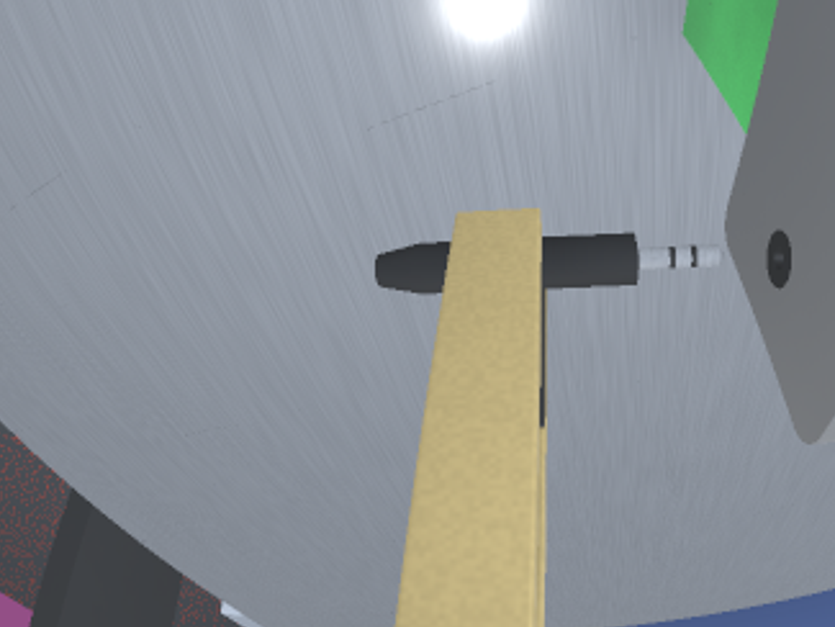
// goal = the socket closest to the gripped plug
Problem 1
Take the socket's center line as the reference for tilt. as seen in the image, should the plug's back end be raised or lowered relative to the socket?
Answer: it should be raised.
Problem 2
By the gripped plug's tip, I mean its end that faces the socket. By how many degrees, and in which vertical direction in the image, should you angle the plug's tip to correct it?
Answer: 3° down
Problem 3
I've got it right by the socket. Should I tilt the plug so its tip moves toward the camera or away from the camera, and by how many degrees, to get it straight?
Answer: Tip away from the camera, 7°
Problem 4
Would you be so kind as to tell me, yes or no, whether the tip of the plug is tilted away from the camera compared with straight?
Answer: No
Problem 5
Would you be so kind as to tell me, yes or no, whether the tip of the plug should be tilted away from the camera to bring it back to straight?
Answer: Yes
